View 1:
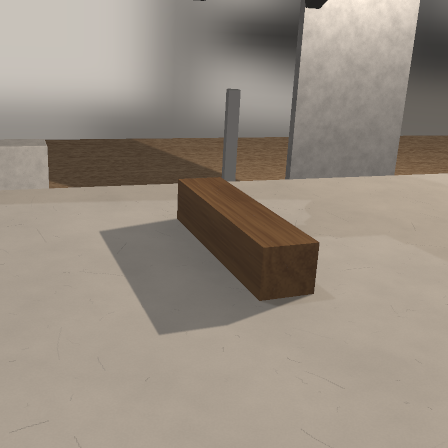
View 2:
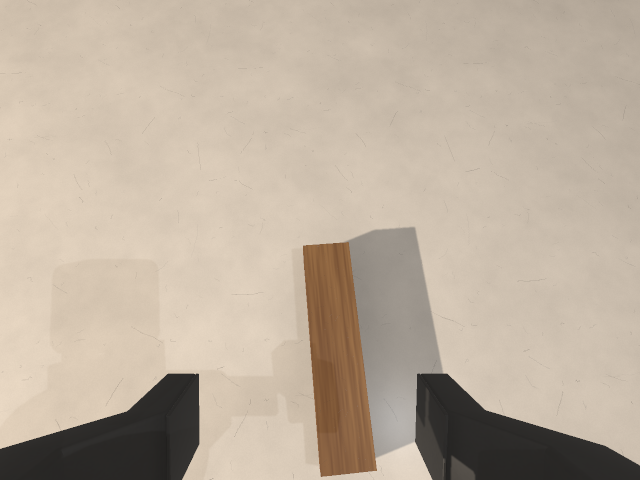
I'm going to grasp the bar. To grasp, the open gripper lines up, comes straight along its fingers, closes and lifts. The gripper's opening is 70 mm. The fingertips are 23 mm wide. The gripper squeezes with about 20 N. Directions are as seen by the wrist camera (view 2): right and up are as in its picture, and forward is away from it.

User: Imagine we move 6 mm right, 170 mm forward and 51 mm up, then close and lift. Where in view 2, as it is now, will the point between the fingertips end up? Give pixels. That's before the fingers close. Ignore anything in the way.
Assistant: [322, 244]

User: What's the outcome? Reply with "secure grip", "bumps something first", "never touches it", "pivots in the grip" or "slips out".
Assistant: secure grip

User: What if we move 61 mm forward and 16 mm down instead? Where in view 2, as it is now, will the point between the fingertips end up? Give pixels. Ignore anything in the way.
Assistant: [312, 384]

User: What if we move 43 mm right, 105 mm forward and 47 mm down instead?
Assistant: [385, 407]
